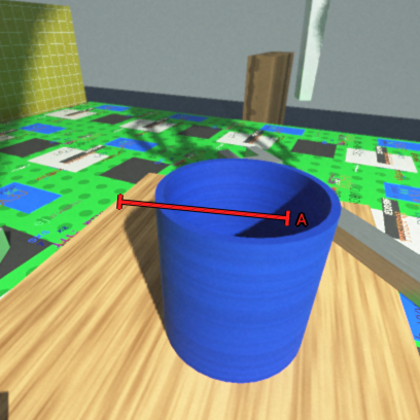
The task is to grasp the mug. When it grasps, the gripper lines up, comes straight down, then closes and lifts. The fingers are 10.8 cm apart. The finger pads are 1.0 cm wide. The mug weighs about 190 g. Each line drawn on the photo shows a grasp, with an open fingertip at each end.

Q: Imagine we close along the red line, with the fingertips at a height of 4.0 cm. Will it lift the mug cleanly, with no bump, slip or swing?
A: Yes.
